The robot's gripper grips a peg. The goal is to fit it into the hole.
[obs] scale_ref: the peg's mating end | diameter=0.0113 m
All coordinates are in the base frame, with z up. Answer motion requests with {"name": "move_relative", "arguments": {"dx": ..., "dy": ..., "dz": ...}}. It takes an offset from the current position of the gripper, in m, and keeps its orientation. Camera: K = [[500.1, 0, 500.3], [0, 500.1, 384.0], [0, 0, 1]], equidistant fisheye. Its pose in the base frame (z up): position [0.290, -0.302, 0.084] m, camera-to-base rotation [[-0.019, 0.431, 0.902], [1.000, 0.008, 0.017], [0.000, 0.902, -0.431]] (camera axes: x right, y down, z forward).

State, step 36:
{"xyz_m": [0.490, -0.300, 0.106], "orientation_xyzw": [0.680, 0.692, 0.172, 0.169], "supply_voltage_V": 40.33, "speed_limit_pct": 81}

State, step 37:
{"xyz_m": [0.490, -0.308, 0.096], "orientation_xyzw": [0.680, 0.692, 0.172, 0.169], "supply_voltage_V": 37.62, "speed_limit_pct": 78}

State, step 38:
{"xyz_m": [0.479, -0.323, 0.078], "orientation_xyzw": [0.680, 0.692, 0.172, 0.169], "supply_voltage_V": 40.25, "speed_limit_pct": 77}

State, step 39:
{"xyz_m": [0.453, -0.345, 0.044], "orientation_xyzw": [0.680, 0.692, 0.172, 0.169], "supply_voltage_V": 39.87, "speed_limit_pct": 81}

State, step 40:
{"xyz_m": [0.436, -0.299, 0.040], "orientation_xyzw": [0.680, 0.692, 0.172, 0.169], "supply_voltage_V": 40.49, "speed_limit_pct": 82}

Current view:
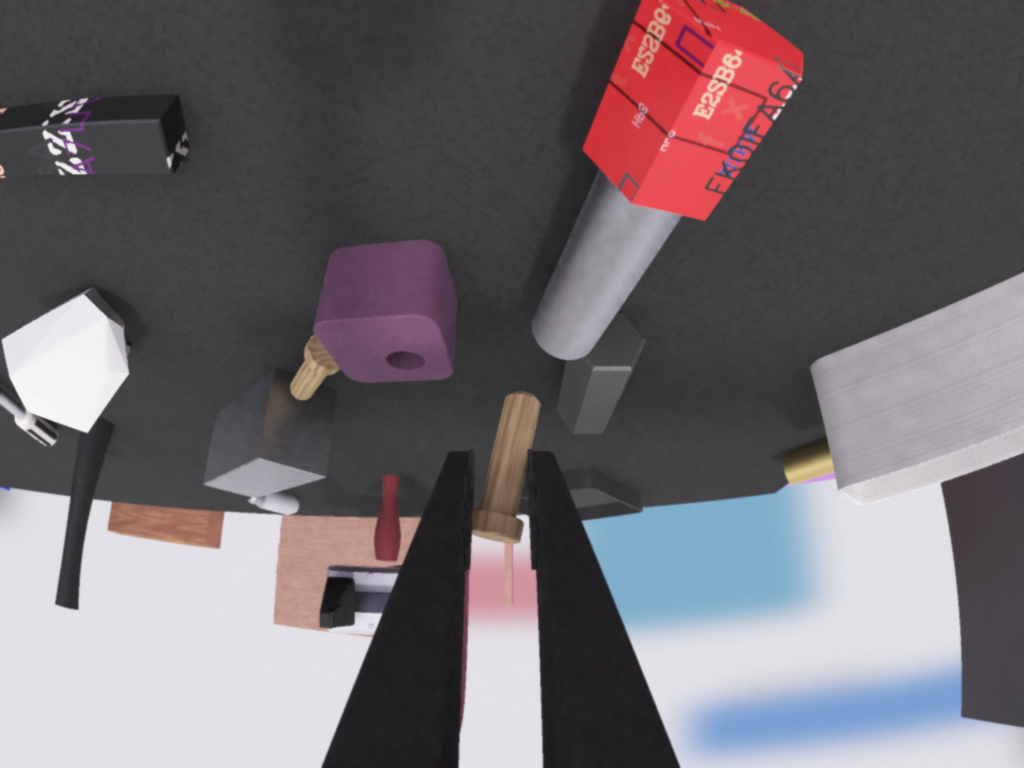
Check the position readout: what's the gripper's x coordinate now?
0.436
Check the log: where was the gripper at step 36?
[0.490, -0.300, 0.106]
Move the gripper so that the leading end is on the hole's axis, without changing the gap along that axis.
{"name": "move_relative", "arguments": {"dx": -0.008, "dy": -0.037, "dz": 0.000}}
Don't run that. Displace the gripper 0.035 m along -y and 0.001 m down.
{"name": "move_relative", "arguments": {"dx": 0.000, "dy": -0.035, "dz": -0.001}}
